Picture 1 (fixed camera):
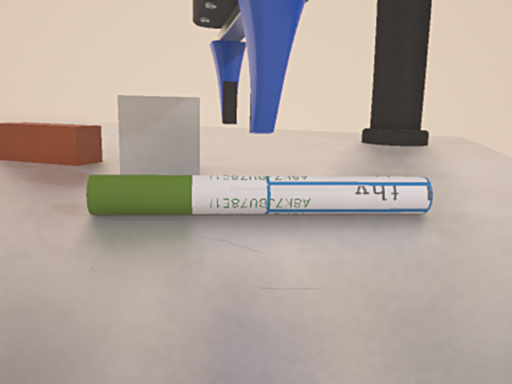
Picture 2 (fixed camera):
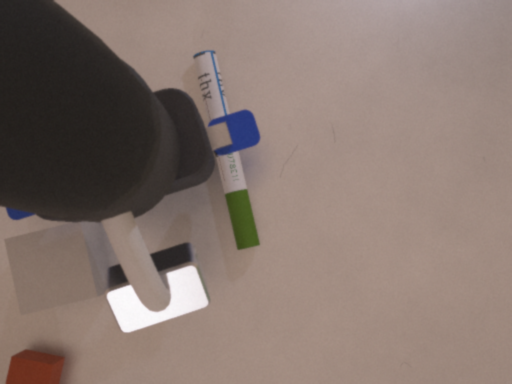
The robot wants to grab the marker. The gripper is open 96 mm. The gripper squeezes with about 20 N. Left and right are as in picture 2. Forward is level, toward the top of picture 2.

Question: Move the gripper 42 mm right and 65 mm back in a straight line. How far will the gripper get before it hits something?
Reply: About 13 mm
